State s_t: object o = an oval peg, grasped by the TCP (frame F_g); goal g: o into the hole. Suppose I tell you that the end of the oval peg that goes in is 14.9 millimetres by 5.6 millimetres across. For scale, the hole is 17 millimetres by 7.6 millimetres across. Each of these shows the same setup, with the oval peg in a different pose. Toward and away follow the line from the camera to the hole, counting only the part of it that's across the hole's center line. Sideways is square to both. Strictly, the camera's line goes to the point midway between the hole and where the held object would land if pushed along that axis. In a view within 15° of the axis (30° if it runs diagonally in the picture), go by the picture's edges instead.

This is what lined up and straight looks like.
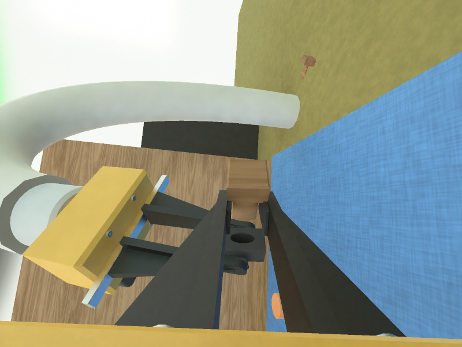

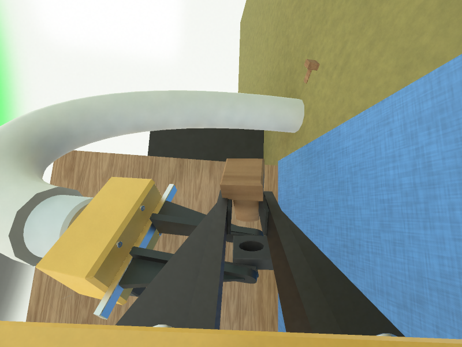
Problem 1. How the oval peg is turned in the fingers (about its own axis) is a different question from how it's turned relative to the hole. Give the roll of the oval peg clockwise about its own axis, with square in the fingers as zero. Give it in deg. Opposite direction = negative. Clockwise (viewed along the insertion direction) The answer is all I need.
7
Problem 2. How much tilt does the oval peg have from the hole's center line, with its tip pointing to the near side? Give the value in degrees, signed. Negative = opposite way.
2
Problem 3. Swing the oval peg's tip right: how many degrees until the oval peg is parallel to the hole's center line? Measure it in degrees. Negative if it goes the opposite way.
-4
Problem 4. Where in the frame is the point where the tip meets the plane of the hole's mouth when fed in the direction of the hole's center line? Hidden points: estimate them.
(246, 242)
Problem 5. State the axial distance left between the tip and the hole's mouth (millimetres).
28 mm

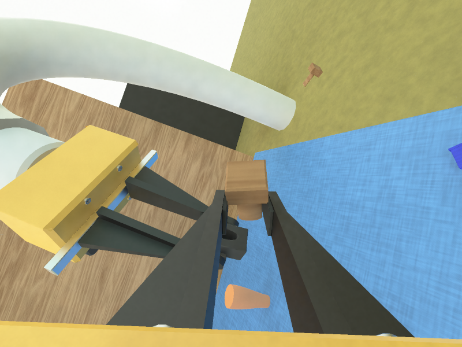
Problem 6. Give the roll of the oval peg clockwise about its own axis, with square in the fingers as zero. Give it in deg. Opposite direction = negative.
0
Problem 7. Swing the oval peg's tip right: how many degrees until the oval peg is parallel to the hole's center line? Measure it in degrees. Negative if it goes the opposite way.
-20
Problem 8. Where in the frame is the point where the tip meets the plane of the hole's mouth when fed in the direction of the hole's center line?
(239, 235)
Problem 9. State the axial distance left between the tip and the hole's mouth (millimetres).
26 mm

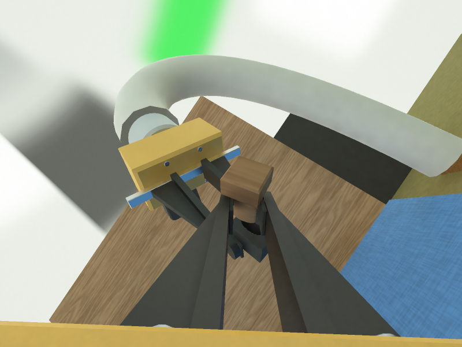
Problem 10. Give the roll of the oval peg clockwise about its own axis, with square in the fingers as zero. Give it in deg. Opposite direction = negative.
25
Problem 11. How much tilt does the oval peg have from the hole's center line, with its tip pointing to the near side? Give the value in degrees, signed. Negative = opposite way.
0
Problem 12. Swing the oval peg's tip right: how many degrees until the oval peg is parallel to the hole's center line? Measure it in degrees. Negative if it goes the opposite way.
0
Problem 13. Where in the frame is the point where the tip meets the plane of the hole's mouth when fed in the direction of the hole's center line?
(243, 227)
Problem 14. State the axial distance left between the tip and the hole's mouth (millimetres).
10 mm

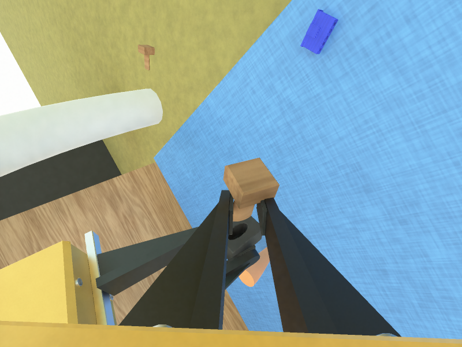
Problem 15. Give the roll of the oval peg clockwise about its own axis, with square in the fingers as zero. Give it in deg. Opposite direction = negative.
-26
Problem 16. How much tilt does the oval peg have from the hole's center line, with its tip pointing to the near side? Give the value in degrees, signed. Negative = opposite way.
-1
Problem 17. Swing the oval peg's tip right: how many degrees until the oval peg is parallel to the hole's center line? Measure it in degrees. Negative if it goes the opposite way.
4
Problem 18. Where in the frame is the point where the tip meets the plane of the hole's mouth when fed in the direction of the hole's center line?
(239, 229)
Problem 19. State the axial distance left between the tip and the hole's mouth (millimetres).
14 mm

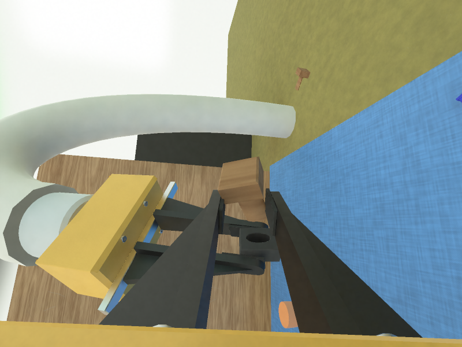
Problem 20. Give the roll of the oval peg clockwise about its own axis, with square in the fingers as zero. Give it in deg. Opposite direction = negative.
4
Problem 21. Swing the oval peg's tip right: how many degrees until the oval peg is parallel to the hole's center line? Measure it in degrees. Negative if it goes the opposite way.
-19
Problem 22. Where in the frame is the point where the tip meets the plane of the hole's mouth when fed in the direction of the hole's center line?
(254, 242)
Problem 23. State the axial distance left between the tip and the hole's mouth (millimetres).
26 mm

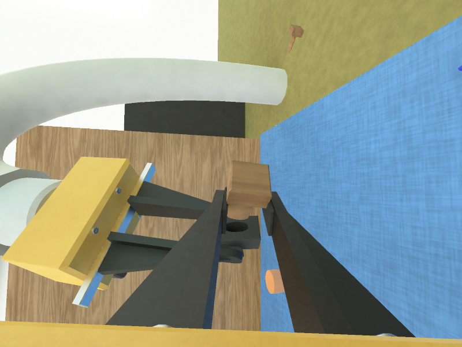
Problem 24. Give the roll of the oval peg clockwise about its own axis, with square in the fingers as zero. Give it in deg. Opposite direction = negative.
0
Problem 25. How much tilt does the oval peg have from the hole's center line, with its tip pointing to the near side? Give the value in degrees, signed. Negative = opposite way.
1
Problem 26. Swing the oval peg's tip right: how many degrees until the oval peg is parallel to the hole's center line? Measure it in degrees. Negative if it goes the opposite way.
8
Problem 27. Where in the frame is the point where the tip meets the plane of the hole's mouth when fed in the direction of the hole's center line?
(236, 226)
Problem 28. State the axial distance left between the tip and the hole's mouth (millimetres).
14 mm

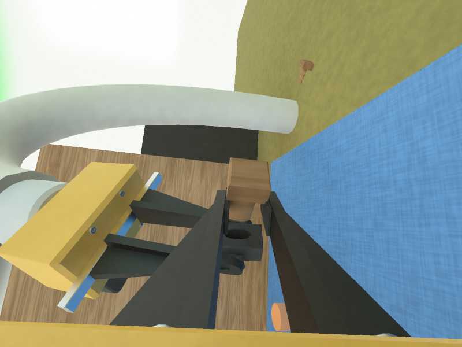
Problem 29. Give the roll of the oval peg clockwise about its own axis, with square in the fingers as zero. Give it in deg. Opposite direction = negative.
0
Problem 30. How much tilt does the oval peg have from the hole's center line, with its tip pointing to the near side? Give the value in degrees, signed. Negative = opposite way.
-2
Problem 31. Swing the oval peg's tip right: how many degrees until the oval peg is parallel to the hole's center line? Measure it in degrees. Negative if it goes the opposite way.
6
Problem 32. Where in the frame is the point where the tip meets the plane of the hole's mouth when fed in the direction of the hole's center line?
(238, 227)
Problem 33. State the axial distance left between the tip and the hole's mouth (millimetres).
10 mm
